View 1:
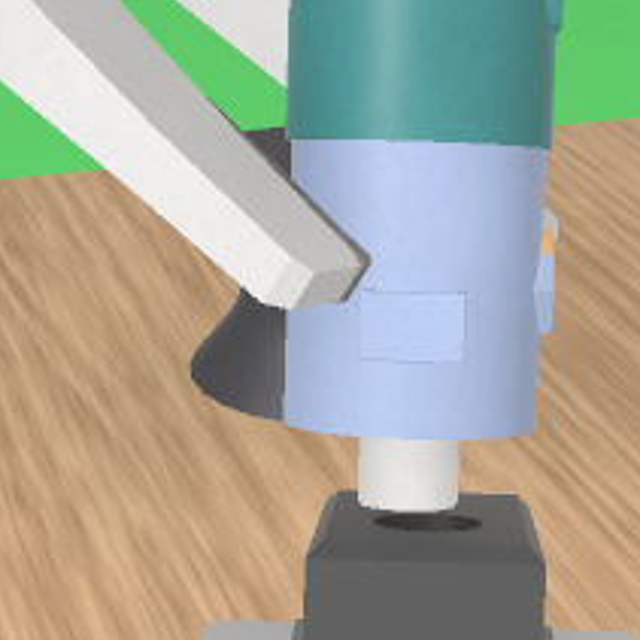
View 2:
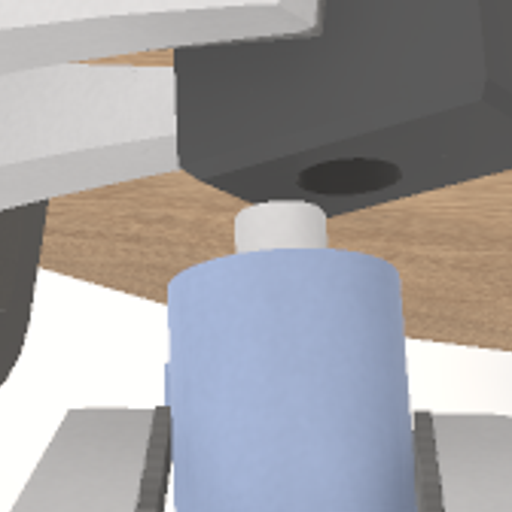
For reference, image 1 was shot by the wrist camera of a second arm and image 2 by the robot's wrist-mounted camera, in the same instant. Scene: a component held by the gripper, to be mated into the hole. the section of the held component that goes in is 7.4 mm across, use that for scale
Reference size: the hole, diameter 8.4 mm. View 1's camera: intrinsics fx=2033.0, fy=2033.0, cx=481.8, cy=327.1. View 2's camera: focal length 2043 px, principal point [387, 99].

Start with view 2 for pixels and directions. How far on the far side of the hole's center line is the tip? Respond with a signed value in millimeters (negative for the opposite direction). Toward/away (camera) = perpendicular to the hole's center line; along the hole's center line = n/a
1.8
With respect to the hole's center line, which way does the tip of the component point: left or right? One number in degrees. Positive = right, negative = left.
0
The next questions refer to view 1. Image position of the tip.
[407, 503]
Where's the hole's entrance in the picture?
[427, 522]
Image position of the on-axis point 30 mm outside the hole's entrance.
[440, 129]
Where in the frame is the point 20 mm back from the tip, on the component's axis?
[416, 232]
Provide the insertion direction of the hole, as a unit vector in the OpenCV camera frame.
[-0.03, 1.00, 0.06]
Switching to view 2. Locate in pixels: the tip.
[279, 215]
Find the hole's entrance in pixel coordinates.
[349, 177]
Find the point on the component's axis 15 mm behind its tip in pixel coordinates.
[290, 395]
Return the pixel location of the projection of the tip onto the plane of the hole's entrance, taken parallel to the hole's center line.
[278, 189]
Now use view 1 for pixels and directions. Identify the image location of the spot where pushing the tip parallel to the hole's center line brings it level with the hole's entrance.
[406, 534]
